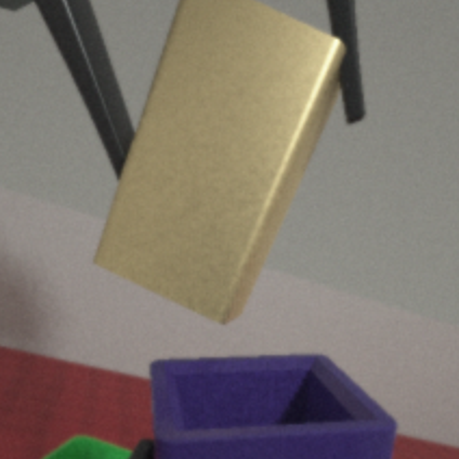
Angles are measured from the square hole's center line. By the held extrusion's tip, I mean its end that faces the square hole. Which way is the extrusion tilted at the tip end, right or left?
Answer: Left
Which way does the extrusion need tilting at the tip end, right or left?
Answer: Right
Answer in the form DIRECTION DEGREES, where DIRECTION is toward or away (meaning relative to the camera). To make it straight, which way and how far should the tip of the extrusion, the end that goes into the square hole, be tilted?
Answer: away 4
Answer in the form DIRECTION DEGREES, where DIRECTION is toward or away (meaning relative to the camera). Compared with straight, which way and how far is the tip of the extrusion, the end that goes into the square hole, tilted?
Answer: toward 4
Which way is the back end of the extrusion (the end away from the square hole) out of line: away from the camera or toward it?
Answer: Away from the camera
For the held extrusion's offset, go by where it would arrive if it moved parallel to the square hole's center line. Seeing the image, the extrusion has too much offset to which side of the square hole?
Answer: The left
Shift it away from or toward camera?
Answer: Toward
